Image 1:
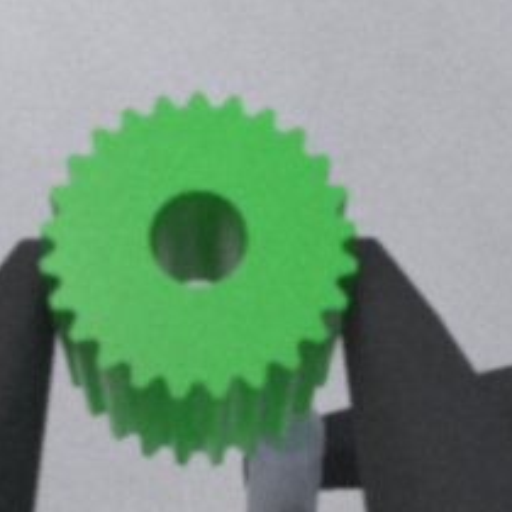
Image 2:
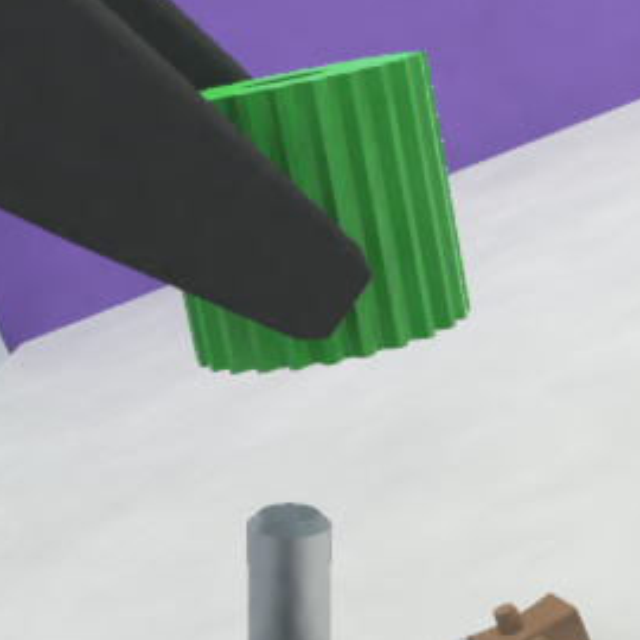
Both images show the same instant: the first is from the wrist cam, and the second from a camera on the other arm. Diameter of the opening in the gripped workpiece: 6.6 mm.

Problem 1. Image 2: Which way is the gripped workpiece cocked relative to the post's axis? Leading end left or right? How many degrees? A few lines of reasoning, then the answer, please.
Leading end at [333, 333]
10 mm back along its center line: [307, 203]
If it were straight, that would be at [333, 201]
The difference has a component of 26.0 px left
At about 13.49 px/mm, that's 26.0 / 13.49 = 1.9 mm
Its tail end leans asin(1.9 / 10) = 11° that way, so its leading end points right
Answer: 11° right

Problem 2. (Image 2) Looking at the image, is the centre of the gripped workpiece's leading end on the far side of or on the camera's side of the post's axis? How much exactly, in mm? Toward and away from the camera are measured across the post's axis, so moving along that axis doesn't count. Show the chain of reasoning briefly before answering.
Image 2: leading end at [333, 333], post at [289, 512]
Image 1: leading end at [198, 323], post at [286, 426]
Let g be the gap along the axis, d the offset away from image 2's camera, and s the offset to the right in image 2
s ≈ 3.2 mm
In image 2 it looks 13.5 mm out along the axis: 0.95 g + 0.32 d = 13.5
In image 1 it looks -7.1 mm across the axis (right is positive): -0.99 d - 0.17 s = -7.1
Solving: g = 12.0 mm, d = 6.6 mm
Answer: 6.6 mm to the far side

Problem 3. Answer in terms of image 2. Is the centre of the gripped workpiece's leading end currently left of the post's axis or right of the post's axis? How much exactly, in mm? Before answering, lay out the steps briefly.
Leading end at [333, 333], post at [289, 512]
Gap along the axis ≈ 12.0 mm
Pushed straight on, it lands at [332, 485]
Its miss has a component of 42.8 px right
Scale that way ≈ 13.31 px/mm
Offset = 42.8 / 13.31 = 3.2 mm
Answer: 3.2 mm right
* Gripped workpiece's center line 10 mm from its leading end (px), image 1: [198, 281]
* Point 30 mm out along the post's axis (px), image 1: [297, 229]
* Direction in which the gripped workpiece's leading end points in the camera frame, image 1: [0.01, 0.53, 0.85]
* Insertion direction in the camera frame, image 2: [0.00, 0.98, 0.22]
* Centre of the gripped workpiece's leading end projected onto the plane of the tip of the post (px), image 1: [201, 394]

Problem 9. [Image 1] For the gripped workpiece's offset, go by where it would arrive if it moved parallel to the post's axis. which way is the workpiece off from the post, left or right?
left
